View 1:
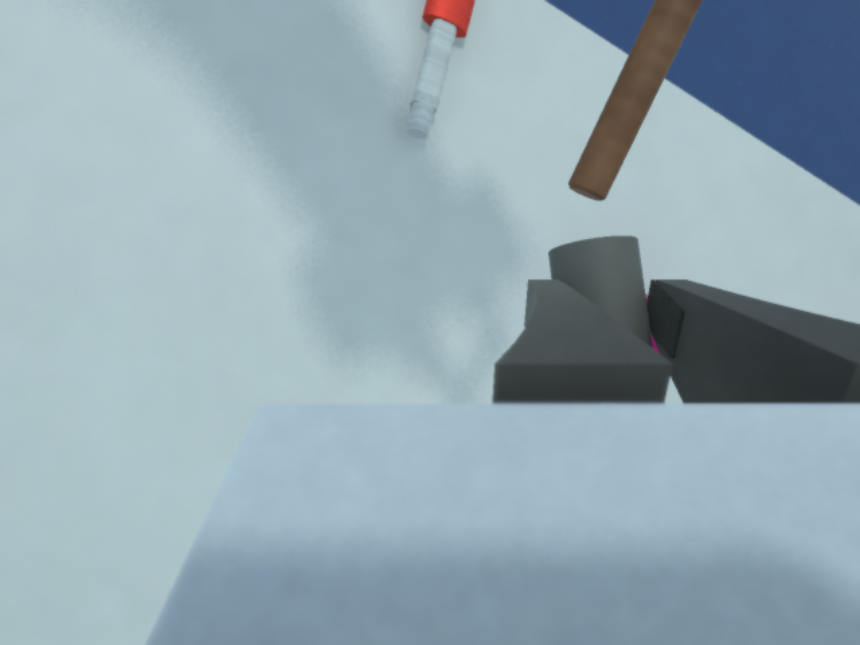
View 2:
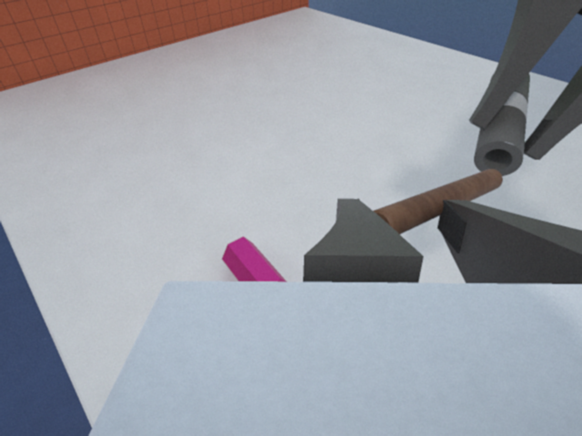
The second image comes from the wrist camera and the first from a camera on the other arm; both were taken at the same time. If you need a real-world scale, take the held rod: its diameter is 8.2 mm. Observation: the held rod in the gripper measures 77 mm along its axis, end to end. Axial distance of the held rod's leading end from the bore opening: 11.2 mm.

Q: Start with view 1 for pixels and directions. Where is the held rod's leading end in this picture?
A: [585, 194]
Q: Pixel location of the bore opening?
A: [592, 246]
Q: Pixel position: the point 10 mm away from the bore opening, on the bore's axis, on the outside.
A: [586, 198]
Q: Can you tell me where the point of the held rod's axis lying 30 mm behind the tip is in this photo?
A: [654, 49]
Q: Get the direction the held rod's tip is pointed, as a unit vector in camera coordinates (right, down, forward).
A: [-0.40, 0.90, 0.18]
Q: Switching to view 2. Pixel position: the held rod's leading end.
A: [491, 179]
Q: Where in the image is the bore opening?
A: [497, 159]
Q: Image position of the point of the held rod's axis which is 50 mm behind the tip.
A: [430, 204]
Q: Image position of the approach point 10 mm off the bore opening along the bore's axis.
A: [495, 175]
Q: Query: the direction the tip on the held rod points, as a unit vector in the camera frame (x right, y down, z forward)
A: [0.71, -0.22, 0.67]
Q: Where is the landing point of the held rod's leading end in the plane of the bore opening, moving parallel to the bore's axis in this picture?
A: [494, 161]
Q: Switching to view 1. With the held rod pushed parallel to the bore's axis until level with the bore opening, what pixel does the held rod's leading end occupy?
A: [592, 248]
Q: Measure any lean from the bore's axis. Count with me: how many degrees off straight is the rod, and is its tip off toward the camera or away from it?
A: 6 degrees, away from the camera.
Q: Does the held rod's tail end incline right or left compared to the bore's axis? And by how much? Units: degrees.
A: right, 33 deg
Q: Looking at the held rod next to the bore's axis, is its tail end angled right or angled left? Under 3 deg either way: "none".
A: right
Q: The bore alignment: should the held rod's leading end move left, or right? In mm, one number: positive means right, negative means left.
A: 0.1
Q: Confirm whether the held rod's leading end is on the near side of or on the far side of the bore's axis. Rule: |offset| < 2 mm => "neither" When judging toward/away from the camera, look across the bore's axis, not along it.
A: neither
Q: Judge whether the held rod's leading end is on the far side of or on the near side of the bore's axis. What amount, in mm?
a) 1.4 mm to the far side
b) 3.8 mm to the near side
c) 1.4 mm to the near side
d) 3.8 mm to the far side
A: a
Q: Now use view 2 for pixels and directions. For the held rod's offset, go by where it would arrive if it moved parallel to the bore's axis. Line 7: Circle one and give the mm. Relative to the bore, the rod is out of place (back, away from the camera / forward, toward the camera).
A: Back, away from the camera, 1.0 mm
